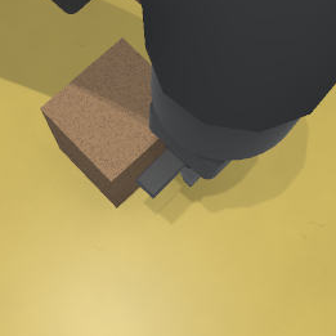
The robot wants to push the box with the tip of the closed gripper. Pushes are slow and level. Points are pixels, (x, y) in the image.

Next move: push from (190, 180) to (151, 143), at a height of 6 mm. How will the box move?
It slides, and turns counterclockwise by about 10° (seen from above).
